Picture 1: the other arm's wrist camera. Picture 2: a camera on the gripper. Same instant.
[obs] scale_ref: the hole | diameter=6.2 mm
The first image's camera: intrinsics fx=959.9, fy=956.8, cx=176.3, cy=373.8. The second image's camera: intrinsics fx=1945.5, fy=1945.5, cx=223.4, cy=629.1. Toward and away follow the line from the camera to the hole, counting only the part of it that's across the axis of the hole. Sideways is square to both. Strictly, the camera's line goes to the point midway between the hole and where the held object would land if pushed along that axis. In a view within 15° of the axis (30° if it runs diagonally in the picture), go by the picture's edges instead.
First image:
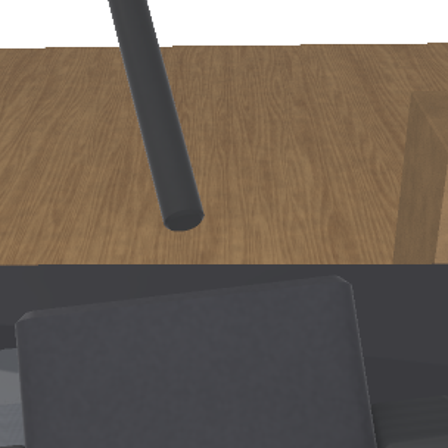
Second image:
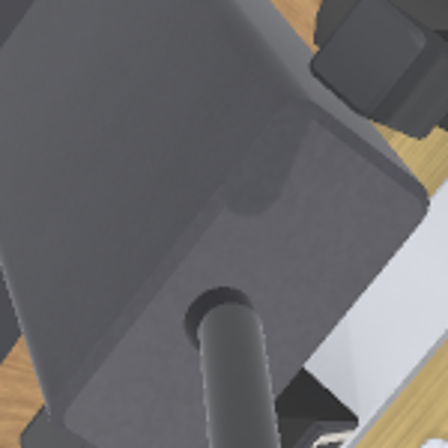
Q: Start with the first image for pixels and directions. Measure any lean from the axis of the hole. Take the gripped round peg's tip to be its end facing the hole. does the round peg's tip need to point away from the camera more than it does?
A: yes
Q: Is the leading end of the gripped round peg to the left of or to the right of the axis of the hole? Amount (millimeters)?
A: 3 mm right
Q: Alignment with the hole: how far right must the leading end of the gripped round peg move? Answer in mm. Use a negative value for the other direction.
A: -3
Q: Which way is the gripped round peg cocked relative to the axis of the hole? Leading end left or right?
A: Right
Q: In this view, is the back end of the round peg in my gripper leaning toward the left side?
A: Yes
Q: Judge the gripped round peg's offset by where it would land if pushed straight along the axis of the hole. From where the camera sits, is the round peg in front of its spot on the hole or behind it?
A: behind
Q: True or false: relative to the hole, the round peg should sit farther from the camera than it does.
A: False
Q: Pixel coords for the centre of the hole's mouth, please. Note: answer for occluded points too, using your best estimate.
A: (171, 315)
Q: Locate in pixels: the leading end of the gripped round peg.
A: (185, 223)
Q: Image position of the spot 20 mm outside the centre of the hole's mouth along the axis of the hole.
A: (151, 144)
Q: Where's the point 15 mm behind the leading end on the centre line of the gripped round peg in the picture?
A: (157, 114)
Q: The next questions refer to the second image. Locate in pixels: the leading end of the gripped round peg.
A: (230, 329)
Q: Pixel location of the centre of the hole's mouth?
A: (220, 321)
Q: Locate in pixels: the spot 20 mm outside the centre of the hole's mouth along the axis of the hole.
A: (279, 436)
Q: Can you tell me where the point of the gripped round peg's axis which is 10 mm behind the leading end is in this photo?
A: (238, 392)
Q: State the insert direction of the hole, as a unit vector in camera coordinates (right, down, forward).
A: [-0.22, -0.55, 0.80]
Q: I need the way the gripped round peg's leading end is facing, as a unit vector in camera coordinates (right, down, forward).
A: [-0.05, -0.57, 0.82]
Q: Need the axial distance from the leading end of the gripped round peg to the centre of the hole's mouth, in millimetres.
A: 12
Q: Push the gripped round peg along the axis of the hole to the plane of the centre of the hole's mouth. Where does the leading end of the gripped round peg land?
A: (197, 266)
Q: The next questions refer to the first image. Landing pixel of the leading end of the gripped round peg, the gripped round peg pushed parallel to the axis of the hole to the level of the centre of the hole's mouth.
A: (197, 322)
